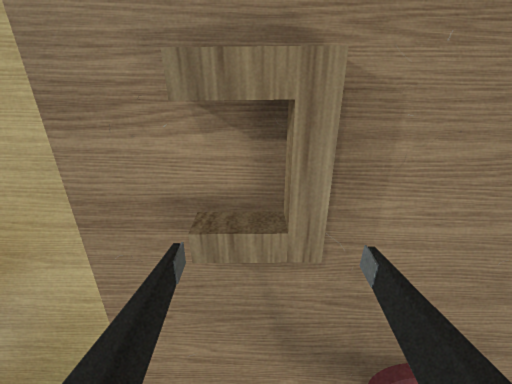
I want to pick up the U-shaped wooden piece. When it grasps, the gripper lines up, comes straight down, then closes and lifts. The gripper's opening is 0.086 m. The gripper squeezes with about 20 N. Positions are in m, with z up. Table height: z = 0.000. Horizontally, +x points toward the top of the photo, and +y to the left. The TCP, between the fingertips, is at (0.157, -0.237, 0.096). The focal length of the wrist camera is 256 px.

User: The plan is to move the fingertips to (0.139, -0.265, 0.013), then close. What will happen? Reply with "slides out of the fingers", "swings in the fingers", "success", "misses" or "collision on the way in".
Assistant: success

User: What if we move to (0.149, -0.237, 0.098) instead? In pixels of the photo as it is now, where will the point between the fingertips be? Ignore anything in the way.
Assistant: (273, 269)

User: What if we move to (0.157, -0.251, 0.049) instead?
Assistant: (291, 207)
